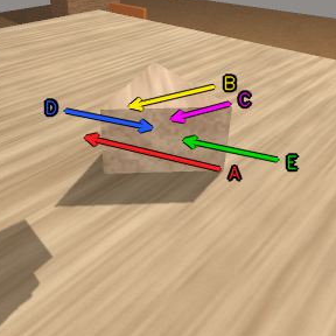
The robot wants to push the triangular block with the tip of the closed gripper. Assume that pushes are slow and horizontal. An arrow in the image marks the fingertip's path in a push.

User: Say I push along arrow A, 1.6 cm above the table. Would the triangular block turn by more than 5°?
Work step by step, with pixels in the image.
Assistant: The push goes from (218, 169) to (86, 137).
In the image, it goes mostly left.
The center of mass is at (160, 120).
The push's line passes below the center of mass.
Pushing left, below the center of mass, turns it clockwise.
Answer: Yes
